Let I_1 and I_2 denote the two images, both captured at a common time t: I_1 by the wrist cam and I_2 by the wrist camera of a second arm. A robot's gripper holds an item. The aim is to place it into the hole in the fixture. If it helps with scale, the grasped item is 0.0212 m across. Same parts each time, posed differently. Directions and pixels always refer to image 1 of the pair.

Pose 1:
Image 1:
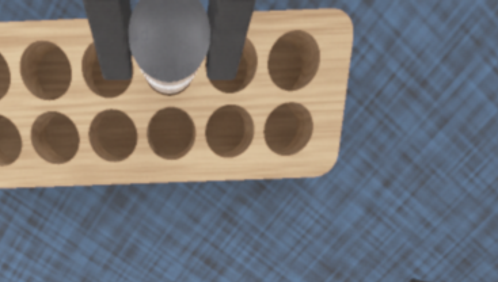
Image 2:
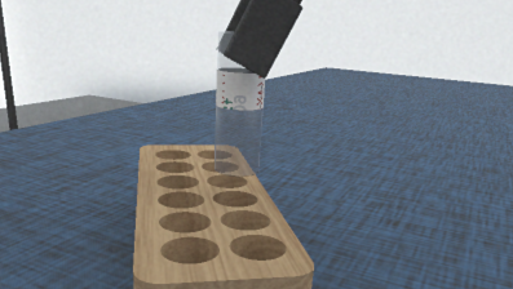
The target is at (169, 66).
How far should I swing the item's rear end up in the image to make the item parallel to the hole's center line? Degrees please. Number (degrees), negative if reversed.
0
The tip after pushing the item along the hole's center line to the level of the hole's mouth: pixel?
(169, 66)

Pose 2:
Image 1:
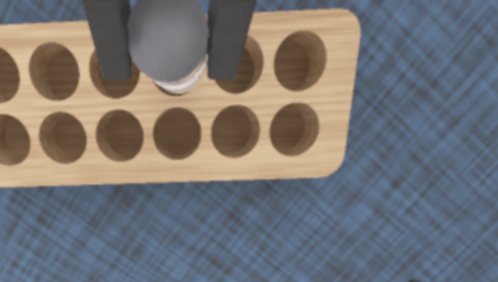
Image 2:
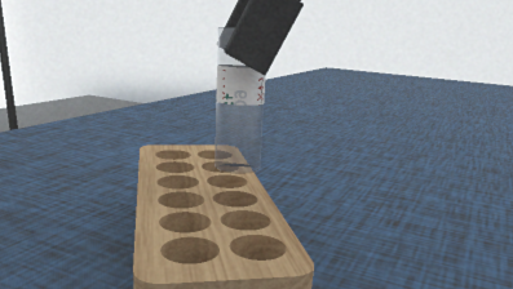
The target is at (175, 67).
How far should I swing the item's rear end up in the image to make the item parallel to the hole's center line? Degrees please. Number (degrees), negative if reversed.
0
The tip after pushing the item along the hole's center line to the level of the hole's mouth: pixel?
(180, 67)

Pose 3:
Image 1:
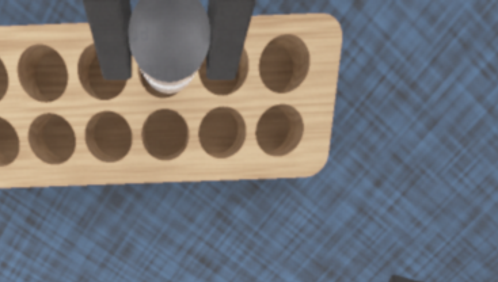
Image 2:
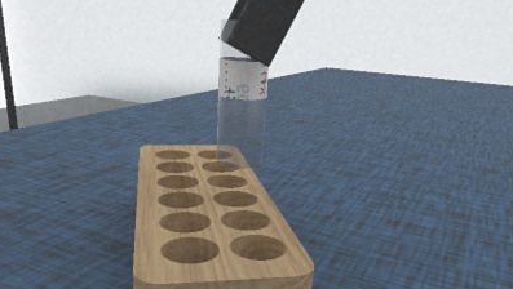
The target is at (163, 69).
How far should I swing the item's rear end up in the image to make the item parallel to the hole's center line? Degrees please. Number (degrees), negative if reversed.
0
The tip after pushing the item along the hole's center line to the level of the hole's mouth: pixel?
(169, 67)

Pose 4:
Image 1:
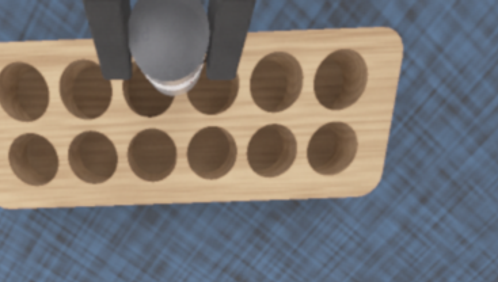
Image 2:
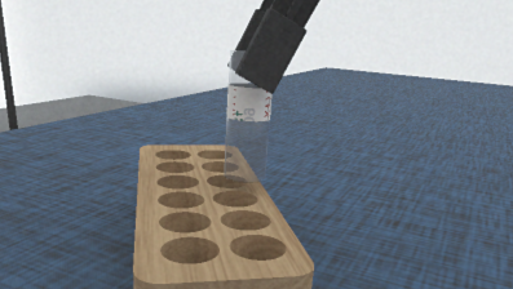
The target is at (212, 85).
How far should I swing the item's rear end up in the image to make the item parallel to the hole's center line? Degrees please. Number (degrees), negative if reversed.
-1
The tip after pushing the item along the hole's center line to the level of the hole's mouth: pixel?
(173, 66)

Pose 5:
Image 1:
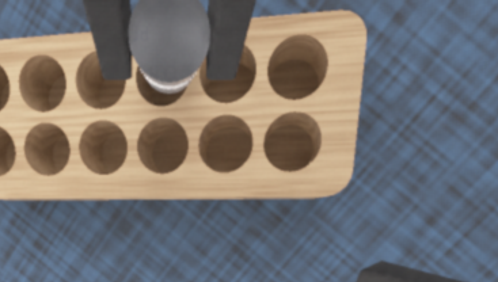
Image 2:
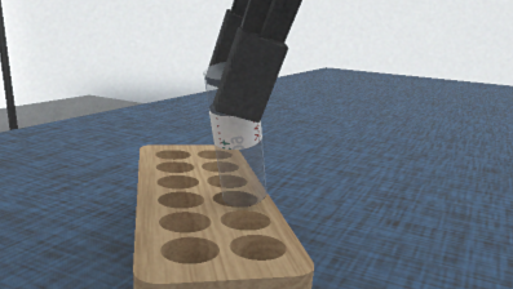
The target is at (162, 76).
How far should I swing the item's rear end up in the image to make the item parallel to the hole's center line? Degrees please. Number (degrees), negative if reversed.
11
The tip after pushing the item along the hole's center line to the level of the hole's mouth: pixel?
(170, 64)
